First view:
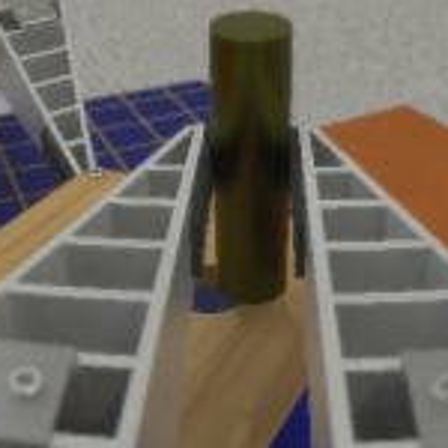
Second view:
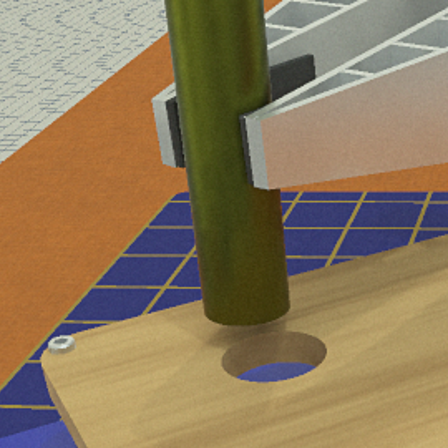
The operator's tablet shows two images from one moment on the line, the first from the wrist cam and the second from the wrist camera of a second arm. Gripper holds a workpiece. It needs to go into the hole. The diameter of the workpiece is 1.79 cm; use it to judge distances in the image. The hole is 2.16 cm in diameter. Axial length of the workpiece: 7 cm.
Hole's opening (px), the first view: (210, 287)
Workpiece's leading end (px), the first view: (252, 281)
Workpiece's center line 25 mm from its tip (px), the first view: (251, 201)
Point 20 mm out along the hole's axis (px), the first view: (207, 225)
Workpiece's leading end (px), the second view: (247, 308)
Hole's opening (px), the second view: (274, 355)
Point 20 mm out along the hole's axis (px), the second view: (261, 266)
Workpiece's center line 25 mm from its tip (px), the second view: (234, 193)
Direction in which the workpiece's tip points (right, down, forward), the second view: [0.02, 0.87, 0.49]
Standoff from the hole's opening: 5.9 mm
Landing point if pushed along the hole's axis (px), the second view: (251, 333)
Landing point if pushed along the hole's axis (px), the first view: (252, 299)
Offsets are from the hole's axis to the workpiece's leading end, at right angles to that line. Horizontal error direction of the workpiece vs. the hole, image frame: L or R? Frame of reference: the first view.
R
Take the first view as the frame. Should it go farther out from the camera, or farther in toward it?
Farther out from the camera, 5.3 mm.
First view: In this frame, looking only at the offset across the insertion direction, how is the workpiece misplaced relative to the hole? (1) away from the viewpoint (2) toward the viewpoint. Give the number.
2
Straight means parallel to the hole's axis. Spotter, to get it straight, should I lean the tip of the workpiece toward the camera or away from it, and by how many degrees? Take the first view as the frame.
Toward the camera, 3°
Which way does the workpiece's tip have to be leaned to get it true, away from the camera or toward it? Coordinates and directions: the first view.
Toward
